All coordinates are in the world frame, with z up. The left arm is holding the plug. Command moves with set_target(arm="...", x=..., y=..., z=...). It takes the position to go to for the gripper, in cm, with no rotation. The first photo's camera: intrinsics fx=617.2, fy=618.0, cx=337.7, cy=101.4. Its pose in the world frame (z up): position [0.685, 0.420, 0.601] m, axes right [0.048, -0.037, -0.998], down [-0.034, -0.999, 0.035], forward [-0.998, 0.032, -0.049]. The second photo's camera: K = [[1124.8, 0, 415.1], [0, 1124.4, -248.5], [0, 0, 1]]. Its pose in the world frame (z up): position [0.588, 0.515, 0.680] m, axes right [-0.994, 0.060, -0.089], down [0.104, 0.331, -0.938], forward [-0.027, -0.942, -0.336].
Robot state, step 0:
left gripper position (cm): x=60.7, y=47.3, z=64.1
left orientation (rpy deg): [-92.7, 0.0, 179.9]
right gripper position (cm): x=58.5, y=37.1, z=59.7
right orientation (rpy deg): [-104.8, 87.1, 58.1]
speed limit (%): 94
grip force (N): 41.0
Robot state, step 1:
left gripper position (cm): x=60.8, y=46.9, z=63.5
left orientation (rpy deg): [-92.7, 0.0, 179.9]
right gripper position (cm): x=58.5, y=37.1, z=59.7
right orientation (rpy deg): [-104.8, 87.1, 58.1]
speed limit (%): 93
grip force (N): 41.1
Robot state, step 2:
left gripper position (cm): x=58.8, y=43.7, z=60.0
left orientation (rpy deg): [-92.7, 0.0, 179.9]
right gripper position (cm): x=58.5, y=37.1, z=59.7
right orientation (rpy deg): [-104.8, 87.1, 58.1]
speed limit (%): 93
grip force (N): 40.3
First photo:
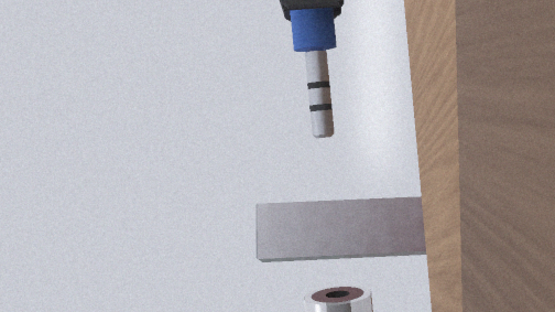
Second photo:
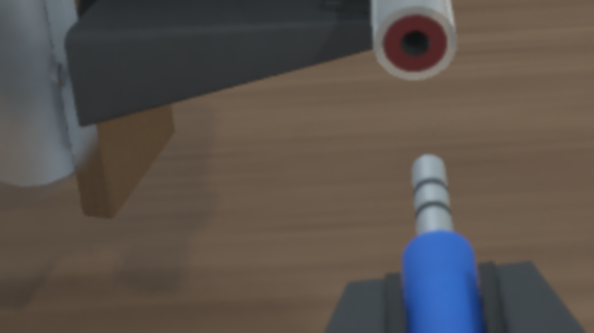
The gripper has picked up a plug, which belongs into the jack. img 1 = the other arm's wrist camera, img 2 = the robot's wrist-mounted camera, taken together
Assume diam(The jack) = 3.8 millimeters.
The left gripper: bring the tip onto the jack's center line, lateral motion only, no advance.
set_target(arm="left", x=58.8, y=43.7, z=60.0)

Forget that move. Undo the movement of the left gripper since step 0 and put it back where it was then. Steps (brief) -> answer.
Now at x=58.8, y=43.7, z=60.0
Move by x=1.9, y=3.6, z=4.1
x: 58.8 + 1.9 = 60.7
y: 43.7 + 3.6 = 47.3
z: 60.0 + 4.1 = 64.1
Final answer: set_target(arm="left", x=60.7, y=47.3, z=64.1)
